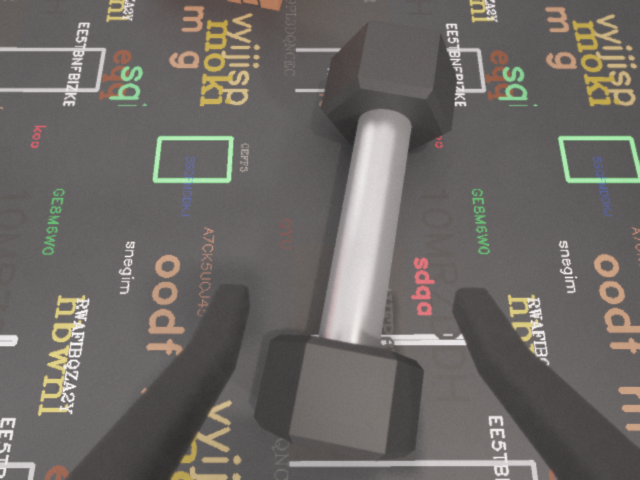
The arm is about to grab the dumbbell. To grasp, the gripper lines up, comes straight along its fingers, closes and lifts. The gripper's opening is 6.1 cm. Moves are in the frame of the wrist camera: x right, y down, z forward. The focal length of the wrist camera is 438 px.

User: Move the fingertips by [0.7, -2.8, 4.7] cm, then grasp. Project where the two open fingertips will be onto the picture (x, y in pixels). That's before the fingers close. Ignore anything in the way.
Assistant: [285, 213] and [435, 215]

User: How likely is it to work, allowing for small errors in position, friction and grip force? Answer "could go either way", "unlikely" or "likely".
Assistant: could go either way

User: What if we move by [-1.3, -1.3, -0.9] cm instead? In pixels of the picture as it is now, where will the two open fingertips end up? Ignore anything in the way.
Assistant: [198, 258] and [417, 261]

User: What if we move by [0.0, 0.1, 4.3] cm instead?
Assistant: [266, 287] and [420, 289]

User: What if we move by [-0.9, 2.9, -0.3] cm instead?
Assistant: [216, 400] and [425, 403]

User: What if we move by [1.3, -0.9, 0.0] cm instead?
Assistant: [292, 267] and [496, 270]

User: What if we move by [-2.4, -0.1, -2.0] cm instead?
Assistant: [142, 305] and [383, 309]

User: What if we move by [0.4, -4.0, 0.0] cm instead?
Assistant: [263, 164] and [467, 167]

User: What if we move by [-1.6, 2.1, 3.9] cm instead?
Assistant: [223, 340] and [381, 342]
